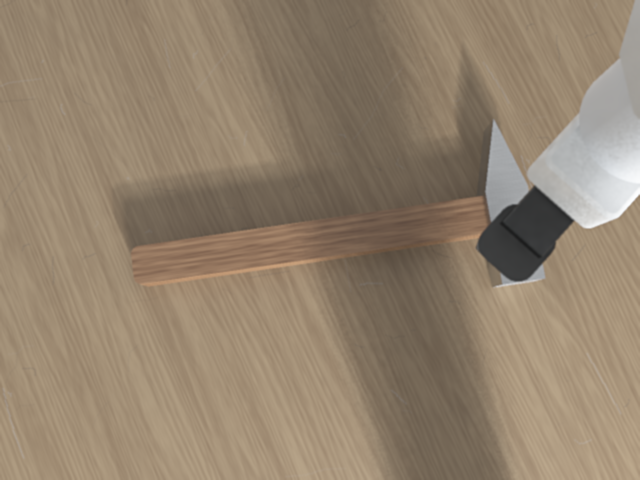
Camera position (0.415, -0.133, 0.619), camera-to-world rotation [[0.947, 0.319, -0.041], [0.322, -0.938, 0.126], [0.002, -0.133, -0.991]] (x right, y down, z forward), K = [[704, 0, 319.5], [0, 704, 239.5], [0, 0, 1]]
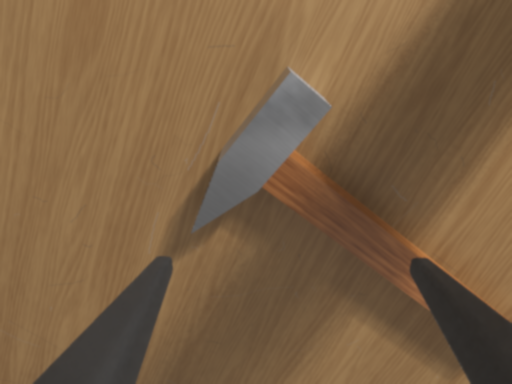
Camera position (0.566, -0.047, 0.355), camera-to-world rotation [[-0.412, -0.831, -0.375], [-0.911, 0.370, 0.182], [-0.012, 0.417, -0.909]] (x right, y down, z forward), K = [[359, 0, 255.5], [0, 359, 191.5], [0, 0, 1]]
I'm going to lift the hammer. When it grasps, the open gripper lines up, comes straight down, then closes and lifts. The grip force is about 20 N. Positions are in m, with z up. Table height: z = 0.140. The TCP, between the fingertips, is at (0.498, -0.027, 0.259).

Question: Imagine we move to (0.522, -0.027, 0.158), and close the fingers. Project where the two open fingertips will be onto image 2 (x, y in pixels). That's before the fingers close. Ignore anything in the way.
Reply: (191, 123) and (330, 123)

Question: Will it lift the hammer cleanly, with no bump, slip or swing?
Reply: No.

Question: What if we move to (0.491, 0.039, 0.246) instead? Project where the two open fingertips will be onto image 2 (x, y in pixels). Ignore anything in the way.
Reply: (46, 313) and (239, 314)

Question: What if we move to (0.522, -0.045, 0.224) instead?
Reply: (202, 146) and (405, 146)

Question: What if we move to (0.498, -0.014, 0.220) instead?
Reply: (165, 220) and (345, 221)

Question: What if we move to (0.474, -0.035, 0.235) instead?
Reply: (231, 267) and (421, 268)

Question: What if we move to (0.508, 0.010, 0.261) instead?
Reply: (58, 285) and (293, 286)

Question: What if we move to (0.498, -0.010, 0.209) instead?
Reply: (164, 211) and (332, 212)
